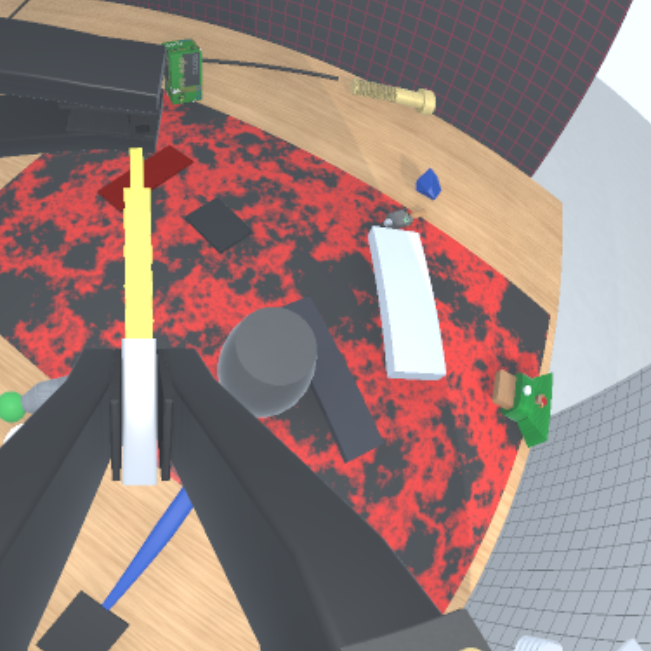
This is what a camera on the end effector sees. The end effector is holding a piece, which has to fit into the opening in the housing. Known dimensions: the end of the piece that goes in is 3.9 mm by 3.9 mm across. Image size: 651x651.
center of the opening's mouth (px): [142, 128]
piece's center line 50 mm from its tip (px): [138, 311]
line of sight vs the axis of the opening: 57 deg
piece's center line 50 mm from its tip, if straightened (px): [152, 309]
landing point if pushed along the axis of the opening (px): [133, 126]
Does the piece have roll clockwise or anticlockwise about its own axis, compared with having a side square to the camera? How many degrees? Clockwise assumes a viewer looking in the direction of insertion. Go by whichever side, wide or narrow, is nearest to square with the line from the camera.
Unclear from this view: somewhere between 41 deg clockwise and 20 deg anticlockwise. I'd look again from closer, or from another side.
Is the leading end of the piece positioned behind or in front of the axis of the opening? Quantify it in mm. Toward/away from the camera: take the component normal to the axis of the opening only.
in front, 1.9 mm
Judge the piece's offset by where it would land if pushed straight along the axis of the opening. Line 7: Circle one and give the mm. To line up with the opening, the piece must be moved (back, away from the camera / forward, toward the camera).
Back, away from the camera, 1.9 mm
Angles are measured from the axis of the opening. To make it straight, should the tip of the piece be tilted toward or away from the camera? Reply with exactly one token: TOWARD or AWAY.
AWAY
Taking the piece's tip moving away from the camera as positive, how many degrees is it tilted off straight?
-2°
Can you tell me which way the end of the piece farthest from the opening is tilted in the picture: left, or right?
Left
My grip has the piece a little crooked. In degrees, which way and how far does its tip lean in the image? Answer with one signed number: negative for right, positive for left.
-4°
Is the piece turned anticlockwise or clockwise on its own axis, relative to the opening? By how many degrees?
Hard to tell from this view: somewhere between 10 deg clockwise and 52 deg anticlockwise. I'd look again from closer, or from another side.
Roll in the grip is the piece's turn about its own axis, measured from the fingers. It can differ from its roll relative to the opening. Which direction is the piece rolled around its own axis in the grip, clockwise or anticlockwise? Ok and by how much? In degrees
Unclear from this view: somewhere between 45 deg clockwise and 16 deg anticlockwise. I'd look again from closer, or from another side.
